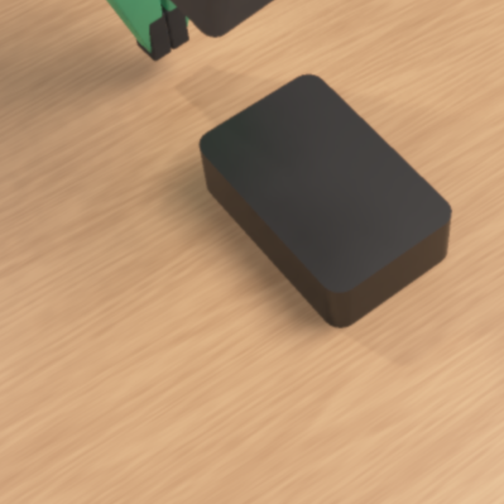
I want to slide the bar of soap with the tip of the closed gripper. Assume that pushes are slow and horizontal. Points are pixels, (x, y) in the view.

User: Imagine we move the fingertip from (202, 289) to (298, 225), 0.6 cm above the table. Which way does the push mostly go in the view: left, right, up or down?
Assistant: right

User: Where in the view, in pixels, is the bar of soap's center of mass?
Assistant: (324, 196)

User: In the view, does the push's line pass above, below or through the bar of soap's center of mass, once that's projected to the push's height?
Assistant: Through it

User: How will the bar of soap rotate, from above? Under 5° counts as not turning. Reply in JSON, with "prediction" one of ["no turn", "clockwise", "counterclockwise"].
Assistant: {"prediction": "no turn"}
